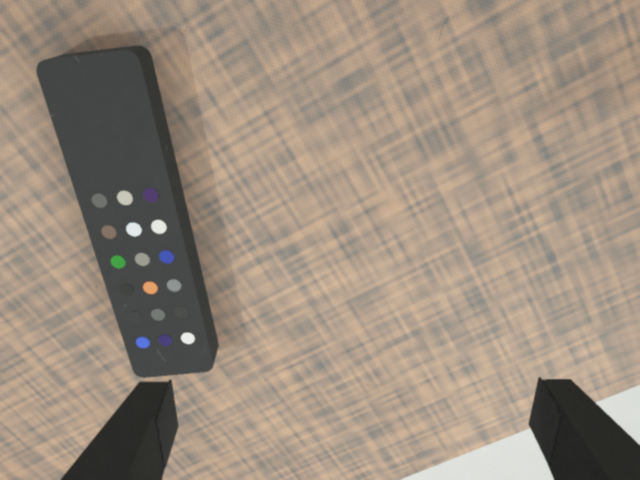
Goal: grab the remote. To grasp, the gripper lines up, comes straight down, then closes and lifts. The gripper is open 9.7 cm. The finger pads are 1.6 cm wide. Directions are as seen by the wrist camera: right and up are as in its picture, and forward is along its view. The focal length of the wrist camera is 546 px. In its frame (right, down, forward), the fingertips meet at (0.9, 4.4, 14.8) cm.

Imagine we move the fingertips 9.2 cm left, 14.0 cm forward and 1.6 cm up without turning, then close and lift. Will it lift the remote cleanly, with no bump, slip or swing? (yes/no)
yes

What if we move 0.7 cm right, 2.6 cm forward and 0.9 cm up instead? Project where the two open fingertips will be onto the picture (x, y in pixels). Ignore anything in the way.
(218, 351) and (523, 350)

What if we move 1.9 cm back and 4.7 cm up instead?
(154, 227) and (563, 225)

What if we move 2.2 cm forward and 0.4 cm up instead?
(194, 367) and (505, 365)

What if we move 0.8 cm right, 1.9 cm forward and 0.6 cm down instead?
(218, 404) and (535, 403)
